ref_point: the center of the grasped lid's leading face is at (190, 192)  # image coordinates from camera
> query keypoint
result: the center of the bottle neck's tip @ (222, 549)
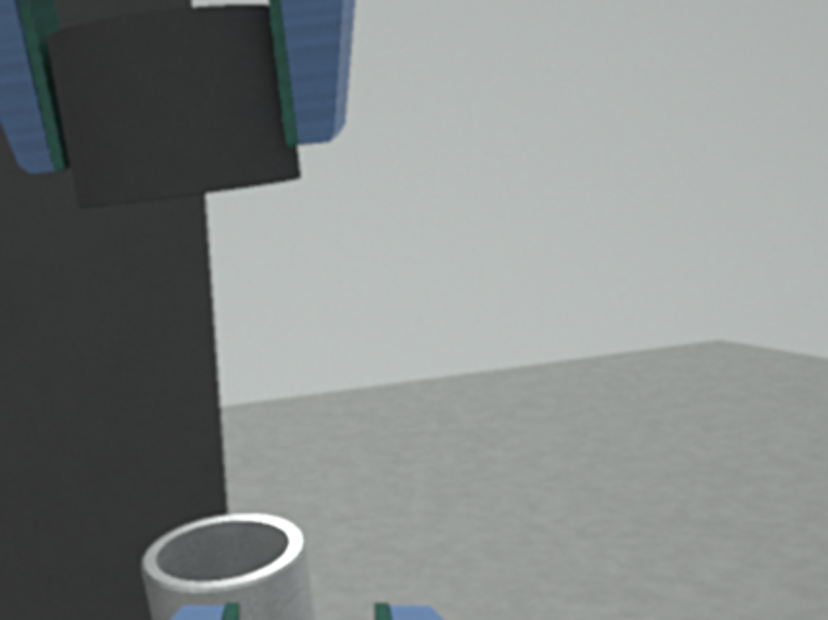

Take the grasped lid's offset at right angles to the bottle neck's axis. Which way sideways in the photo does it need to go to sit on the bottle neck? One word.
left
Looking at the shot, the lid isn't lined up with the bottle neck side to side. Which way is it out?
Right
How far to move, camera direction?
4.6 mm toward the camera.
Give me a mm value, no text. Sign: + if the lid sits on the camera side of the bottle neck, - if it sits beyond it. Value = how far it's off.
-4.6
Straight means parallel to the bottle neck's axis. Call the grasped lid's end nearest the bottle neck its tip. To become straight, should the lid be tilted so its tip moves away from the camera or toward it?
It should be tilted so its tip moves away from the camera.
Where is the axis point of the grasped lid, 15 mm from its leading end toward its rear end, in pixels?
(174, 89)
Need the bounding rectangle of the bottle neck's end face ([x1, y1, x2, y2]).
[144, 515, 301, 587]
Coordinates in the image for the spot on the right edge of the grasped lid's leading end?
(301, 178)
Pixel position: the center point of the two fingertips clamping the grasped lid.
(182, 154)
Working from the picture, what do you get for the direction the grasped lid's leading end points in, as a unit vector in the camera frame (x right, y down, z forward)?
[0.12, 0.93, 0.36]
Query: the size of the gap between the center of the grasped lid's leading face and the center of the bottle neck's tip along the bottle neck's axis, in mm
59.6
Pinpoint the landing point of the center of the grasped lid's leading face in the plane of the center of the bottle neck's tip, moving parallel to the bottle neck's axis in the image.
(246, 534)
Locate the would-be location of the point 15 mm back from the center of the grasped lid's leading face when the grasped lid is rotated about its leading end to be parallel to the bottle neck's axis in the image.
(173, 89)
